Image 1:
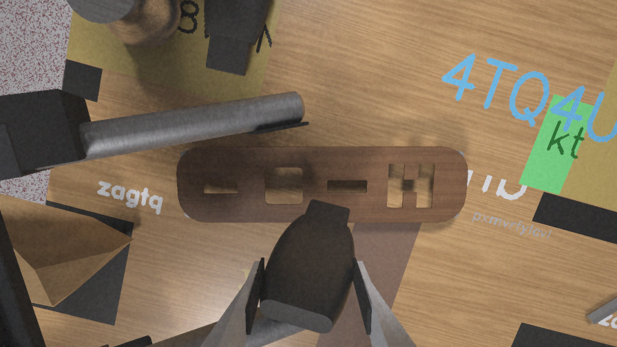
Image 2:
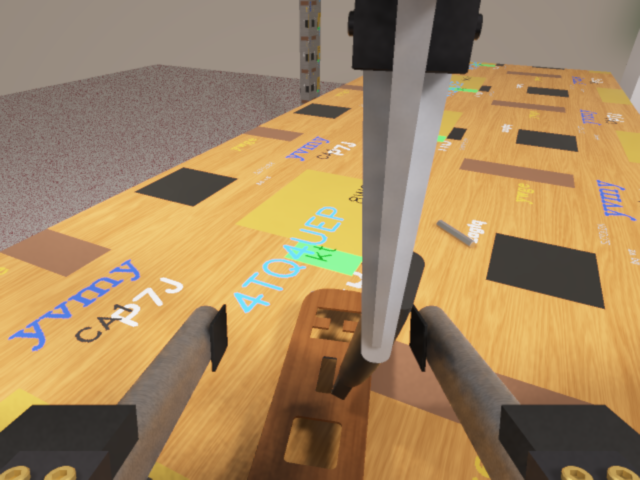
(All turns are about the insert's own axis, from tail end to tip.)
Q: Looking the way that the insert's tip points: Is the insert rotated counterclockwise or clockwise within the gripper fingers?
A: clockwise
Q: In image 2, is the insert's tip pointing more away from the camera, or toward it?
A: away
